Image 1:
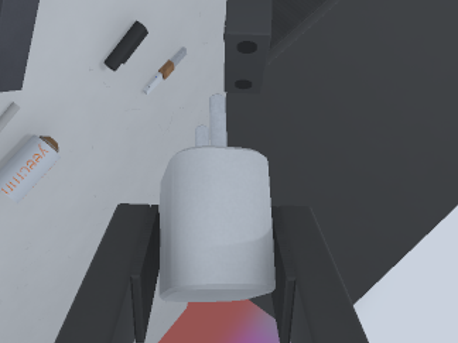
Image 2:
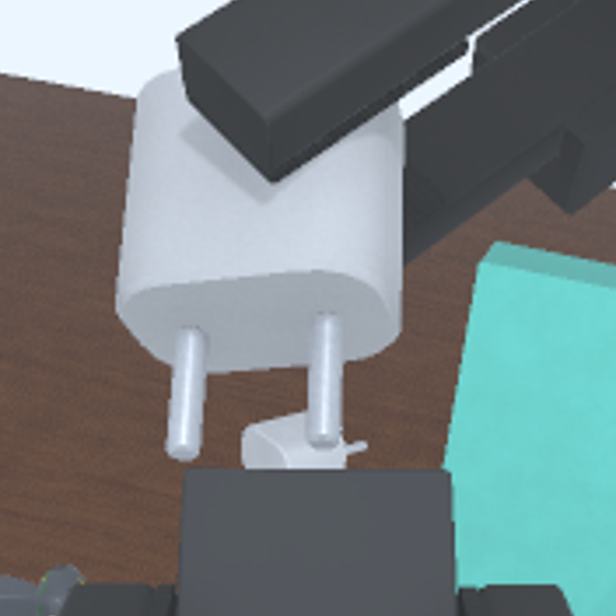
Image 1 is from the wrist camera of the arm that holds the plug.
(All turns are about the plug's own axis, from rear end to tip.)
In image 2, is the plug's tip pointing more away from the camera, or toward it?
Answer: Toward

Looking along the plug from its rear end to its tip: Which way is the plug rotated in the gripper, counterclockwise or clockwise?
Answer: Clockwise
